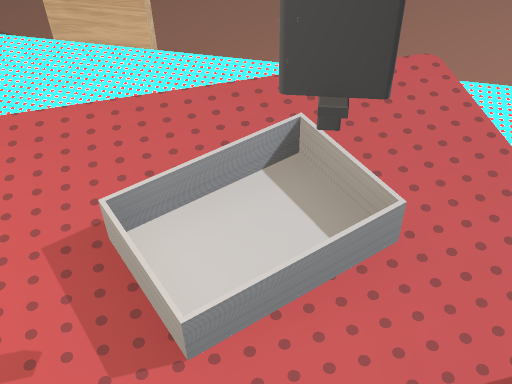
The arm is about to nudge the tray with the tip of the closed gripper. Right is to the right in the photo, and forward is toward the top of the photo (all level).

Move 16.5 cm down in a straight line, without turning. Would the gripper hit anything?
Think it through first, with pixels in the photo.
Path of the gripper's tip: [328, 120] to [314, 301]
Height above the table: 16.6 cm to 0.1 cm
After 12.2 cm, a finger hits the tray at [309, 254].
Answer: Yes.
